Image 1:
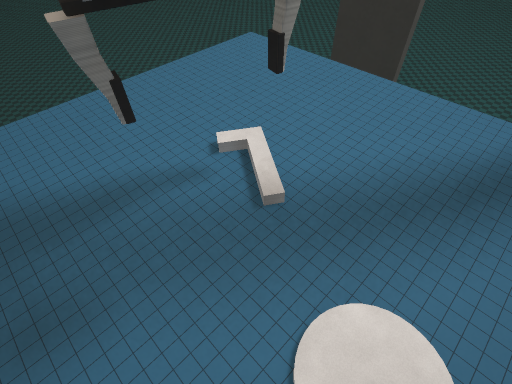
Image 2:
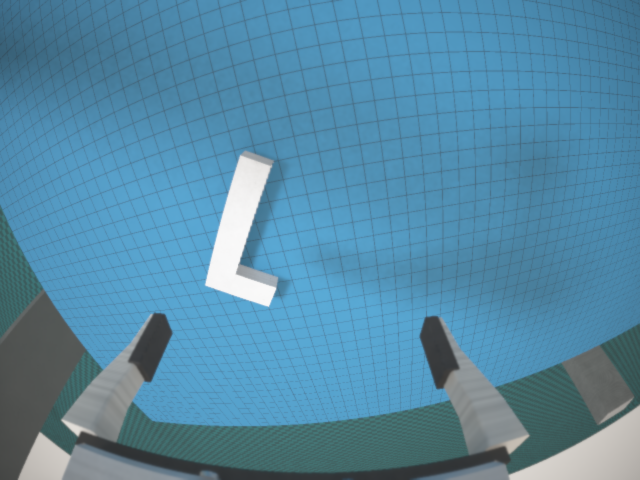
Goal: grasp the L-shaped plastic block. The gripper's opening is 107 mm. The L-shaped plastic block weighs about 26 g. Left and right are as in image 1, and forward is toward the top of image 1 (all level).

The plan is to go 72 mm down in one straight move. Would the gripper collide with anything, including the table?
No.
